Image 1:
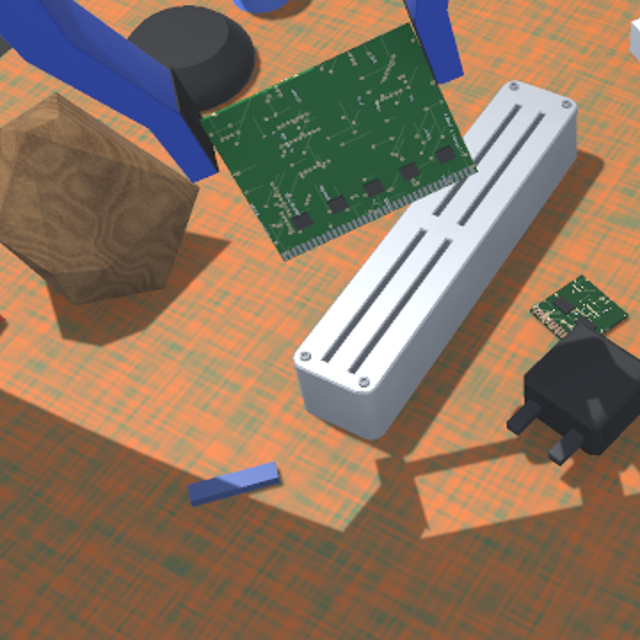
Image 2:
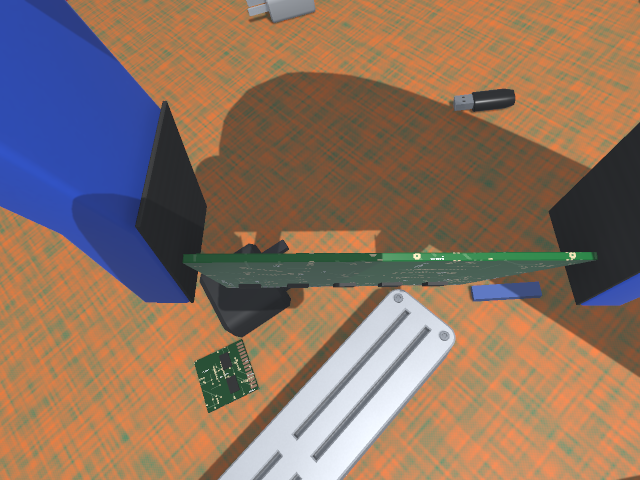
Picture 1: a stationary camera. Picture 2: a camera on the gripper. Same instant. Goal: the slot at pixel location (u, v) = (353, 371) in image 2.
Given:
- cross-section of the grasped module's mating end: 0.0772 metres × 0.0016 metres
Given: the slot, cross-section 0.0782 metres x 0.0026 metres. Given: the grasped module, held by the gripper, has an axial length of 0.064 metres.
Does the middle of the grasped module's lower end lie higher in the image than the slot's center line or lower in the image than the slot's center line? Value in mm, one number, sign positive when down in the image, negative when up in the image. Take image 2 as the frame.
-18
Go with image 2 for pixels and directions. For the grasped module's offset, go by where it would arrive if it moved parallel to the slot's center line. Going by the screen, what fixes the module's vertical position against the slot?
Bring it lower
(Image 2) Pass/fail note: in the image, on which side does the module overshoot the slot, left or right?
Right
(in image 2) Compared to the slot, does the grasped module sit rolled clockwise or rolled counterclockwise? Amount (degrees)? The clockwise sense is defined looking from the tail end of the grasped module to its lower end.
Clockwise, 45°
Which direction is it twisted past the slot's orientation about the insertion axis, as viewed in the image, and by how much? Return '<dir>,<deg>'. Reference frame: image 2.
clockwise,45
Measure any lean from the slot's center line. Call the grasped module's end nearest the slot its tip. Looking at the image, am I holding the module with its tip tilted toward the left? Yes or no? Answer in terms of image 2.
Yes
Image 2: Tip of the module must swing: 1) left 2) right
2
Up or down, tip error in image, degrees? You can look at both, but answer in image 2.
Up 15°
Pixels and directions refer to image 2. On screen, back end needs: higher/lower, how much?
Higher, 15°
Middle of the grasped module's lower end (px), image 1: (381, 216)
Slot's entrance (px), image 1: (402, 303)
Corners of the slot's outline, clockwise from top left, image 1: (445, 239), (450, 241), (355, 371), (349, 369)
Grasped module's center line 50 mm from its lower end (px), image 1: (322, 105)
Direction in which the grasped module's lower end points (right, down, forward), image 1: [0.35, 0.73, 0.59]
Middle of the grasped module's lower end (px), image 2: (346, 284)
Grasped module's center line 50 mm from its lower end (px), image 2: (382, 266)
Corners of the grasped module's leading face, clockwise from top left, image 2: (233, 282), (453, 280), (453, 285), (233, 287)
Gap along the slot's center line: 73 mm
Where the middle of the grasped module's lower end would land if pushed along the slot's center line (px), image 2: (363, 333)
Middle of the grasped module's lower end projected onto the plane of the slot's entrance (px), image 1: (399, 338)
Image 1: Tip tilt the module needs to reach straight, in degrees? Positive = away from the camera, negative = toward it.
+14°
